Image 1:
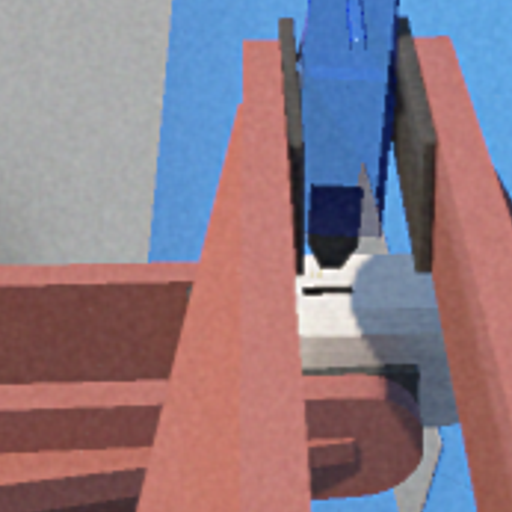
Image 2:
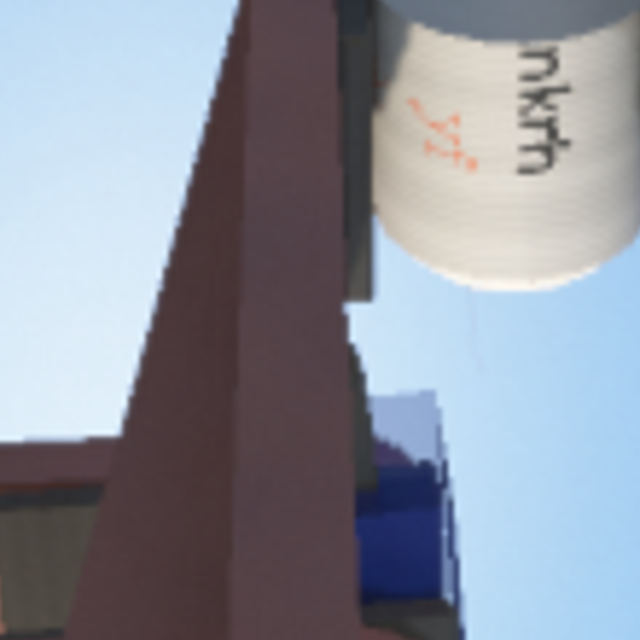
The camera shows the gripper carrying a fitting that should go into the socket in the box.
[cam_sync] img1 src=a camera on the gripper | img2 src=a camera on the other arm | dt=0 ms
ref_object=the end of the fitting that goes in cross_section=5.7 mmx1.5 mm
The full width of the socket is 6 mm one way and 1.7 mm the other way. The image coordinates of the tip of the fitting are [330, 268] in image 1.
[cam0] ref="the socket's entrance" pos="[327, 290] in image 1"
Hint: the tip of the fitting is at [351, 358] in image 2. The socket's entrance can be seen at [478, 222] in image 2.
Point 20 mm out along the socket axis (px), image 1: [328, 144]
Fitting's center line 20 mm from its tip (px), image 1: [344, 105]
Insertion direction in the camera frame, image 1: [0.01, 0.90, 0.44]
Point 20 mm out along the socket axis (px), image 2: [477, 522]
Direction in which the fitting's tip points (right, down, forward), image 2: [-0.08, -0.87, -0.48]
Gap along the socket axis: 0.84 cm
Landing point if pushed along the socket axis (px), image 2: [349, 229]
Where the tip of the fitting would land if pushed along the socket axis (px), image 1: [329, 328]
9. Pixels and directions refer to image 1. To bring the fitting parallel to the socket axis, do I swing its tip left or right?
Right
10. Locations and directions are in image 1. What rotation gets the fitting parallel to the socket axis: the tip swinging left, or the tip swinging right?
Right
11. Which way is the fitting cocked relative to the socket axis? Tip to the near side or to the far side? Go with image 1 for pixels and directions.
Near side
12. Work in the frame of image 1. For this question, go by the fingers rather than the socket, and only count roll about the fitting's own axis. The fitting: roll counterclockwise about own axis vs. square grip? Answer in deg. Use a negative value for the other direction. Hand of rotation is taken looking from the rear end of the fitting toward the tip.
-1
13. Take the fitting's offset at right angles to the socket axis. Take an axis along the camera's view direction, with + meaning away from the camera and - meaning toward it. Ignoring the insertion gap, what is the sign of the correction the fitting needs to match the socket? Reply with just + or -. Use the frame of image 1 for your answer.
+
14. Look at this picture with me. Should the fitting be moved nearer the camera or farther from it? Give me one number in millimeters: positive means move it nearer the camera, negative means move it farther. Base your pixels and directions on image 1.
-6.9 mm
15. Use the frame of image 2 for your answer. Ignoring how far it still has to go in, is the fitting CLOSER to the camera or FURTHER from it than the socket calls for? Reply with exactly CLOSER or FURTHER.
CLOSER
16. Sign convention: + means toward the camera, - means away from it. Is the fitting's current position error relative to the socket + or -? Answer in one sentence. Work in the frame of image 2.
The error is +.
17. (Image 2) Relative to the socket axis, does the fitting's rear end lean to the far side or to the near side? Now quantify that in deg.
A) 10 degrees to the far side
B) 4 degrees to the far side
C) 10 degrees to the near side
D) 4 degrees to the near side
B
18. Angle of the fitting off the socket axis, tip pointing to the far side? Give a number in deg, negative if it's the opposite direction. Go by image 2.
-4
